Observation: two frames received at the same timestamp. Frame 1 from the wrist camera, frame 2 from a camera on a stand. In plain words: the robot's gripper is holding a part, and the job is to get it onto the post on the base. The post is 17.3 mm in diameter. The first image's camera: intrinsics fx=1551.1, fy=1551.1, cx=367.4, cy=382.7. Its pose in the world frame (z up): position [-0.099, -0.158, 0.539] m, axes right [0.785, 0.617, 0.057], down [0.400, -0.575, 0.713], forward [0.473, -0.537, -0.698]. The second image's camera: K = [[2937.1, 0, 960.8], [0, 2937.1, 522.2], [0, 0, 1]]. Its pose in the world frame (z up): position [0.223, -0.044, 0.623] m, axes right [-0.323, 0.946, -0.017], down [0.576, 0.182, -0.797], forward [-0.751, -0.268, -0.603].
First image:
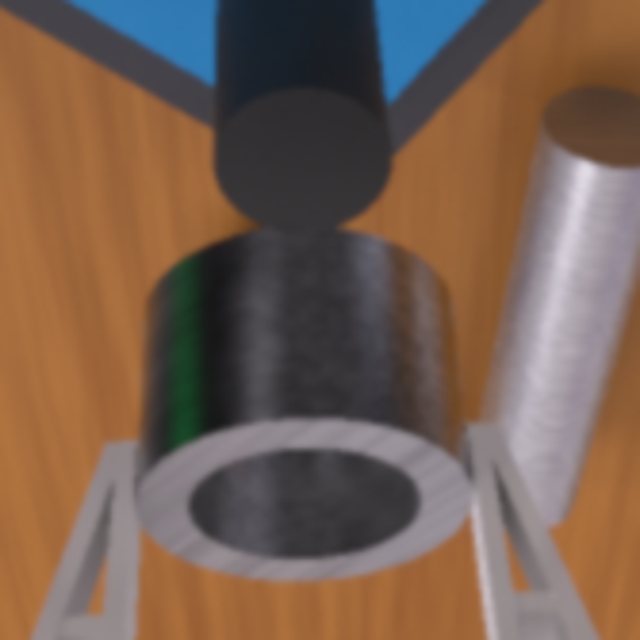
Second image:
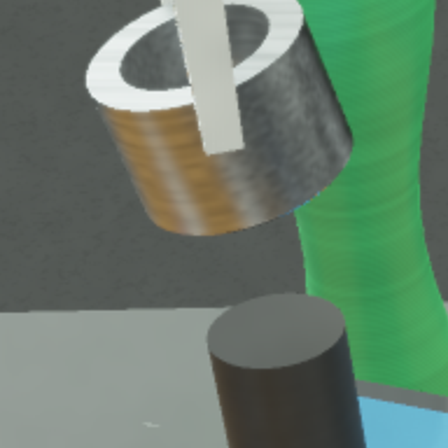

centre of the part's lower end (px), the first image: [299, 321]
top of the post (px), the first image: [303, 163]
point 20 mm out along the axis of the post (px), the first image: [309, 305]
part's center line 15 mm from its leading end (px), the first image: [304, 473]
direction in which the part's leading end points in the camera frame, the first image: [-0.05, -0.84, 0.54]
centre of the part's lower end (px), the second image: [249, 172]
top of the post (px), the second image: [276, 330]
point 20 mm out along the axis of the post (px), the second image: [250, 193]
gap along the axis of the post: 22.4 mm
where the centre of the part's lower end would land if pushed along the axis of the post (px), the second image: [278, 325]
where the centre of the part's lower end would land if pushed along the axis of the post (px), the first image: [293, 160]
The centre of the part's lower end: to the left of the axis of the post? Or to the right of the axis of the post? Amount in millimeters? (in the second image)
right, 0.4 mm
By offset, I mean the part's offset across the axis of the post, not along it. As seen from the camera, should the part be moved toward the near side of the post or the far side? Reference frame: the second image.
near
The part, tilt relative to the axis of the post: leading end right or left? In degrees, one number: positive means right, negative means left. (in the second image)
11
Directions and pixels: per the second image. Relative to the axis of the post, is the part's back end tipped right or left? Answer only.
left
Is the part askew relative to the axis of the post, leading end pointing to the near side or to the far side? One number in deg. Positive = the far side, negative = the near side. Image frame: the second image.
0
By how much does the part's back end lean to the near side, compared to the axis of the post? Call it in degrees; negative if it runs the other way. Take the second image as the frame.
0
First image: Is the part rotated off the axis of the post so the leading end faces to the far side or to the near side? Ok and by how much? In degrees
near side, 11°
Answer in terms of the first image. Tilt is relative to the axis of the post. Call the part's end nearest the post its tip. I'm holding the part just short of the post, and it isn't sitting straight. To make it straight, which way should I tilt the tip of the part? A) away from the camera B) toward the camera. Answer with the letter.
A
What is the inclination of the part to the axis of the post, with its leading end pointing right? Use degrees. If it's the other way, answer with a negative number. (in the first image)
1
